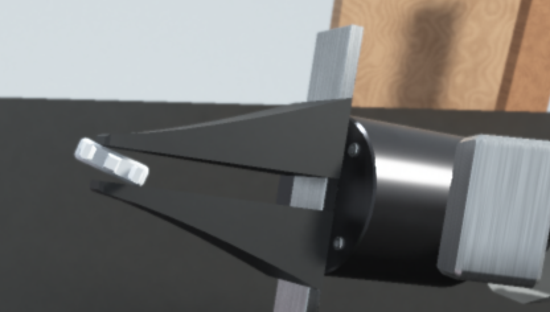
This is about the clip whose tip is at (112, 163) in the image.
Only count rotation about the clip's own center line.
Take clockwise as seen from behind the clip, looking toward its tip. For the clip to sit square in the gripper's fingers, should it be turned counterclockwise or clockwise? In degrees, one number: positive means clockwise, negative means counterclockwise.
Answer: 17
